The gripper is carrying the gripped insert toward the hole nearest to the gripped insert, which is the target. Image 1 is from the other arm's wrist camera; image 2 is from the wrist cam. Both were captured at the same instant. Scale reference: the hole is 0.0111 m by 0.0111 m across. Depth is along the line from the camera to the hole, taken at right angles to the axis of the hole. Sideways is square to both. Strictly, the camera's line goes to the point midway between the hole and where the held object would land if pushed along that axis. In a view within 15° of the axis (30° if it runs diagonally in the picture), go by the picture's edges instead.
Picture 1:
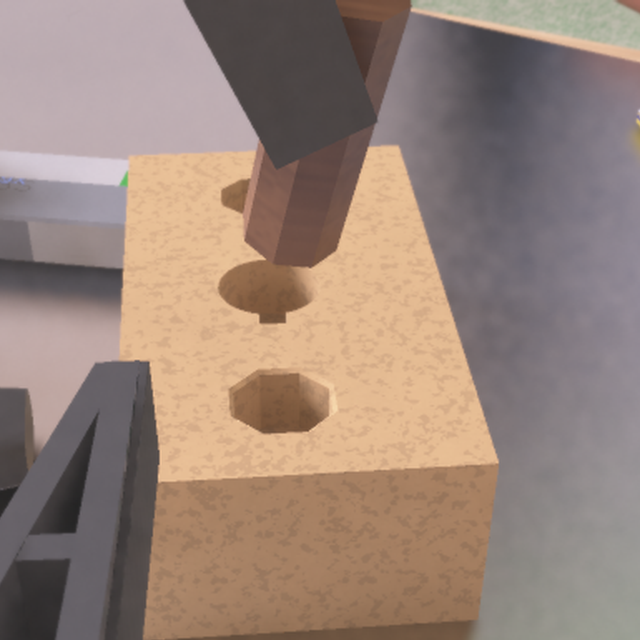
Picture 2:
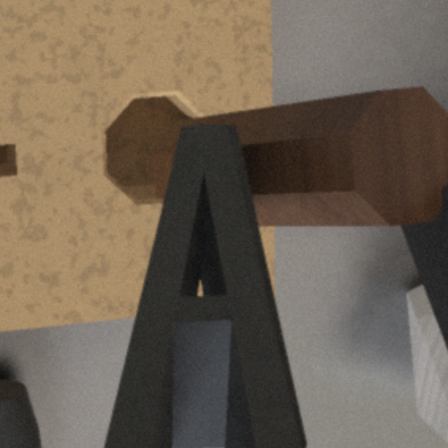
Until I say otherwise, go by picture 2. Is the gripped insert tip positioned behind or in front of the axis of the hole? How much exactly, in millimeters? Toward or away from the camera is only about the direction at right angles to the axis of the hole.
In front, 2 mm

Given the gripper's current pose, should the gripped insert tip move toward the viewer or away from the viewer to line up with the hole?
Away

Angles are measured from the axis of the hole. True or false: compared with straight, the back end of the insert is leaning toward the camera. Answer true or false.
false

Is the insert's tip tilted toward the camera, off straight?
Yes.

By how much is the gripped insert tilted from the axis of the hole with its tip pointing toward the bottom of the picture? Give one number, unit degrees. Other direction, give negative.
17

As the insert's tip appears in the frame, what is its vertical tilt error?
Tip tilted down
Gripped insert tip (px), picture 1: (289, 232)
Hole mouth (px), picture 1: (282, 399)
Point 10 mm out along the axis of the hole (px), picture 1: (281, 325)
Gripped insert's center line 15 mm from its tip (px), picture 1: (319, 116)
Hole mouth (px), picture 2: (157, 148)
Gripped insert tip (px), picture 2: (199, 171)
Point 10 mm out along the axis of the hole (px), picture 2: (182, 163)
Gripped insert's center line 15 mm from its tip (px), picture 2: (293, 164)
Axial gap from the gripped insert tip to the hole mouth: 21 mm
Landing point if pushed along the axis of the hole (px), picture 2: (145, 139)
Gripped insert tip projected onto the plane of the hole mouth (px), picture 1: (290, 392)

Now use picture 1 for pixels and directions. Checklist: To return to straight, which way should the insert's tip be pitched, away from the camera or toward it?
The tip should be pitched 14° toward the camera.

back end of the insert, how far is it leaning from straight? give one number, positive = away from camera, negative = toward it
-14°
